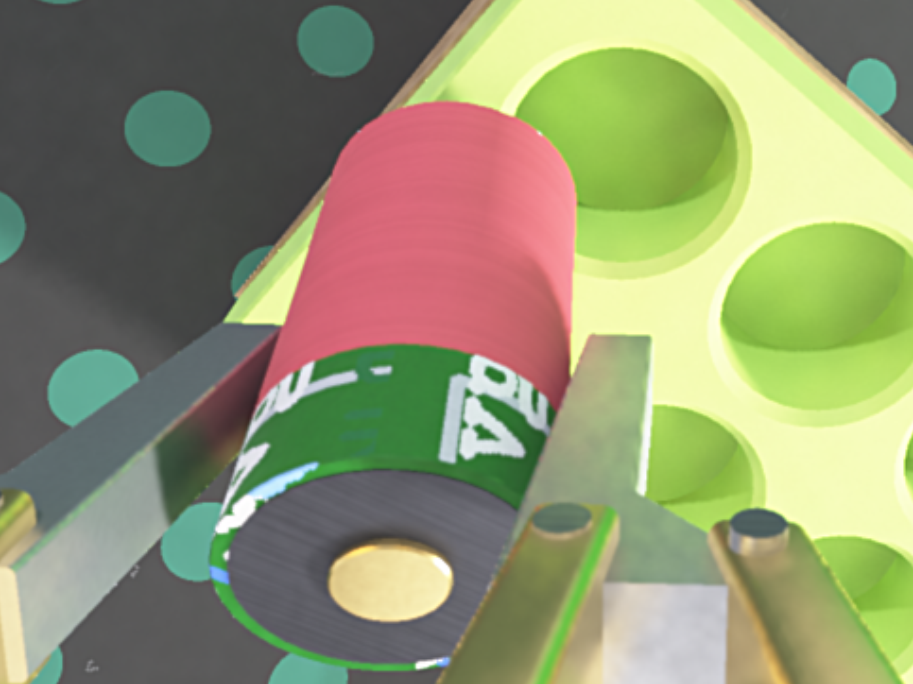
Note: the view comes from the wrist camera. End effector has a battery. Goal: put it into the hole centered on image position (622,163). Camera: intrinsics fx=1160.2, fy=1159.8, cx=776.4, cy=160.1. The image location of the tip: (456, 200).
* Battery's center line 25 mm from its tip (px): (435, 321)
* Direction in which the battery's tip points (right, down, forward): [-0.12, -0.56, 0.82]
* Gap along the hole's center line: 6.5 mm

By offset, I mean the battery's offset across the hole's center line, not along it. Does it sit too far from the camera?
Yes.

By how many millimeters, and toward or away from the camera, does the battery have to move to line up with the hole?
7.4 mm toward the camera.
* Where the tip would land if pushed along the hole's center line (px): (462, 182)
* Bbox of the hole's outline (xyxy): [503, 51, 738, 268]

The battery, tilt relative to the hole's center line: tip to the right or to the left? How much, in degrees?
3.8° left

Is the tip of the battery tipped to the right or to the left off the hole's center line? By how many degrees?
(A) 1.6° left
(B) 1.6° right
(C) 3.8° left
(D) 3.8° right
C

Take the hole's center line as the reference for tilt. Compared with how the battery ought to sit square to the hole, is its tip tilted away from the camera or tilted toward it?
Toward it

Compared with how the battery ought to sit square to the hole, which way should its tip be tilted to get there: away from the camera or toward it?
Away from the camera
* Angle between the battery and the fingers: 22.6°
